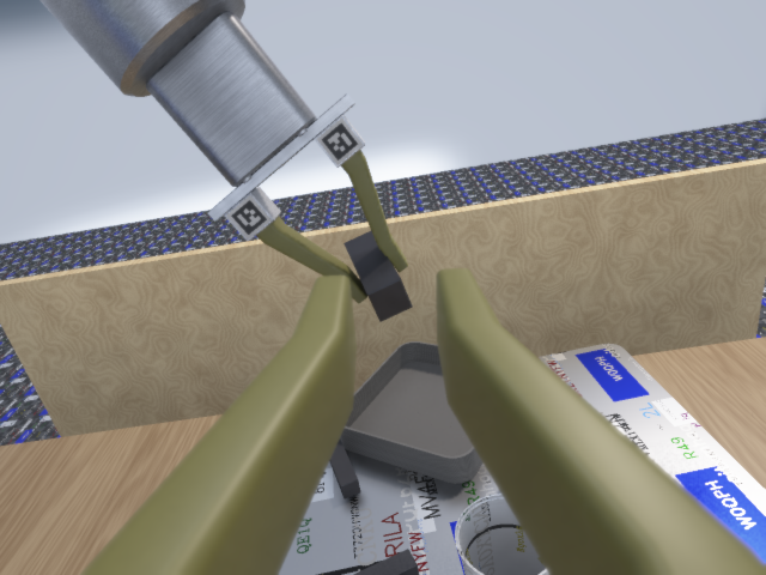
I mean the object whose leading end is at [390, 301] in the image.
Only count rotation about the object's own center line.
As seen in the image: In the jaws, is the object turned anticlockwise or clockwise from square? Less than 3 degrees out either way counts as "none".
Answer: Clockwise
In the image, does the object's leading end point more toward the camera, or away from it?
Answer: Toward
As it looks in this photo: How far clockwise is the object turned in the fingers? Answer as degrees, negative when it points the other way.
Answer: 16
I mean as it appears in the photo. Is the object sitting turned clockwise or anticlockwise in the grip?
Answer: Clockwise
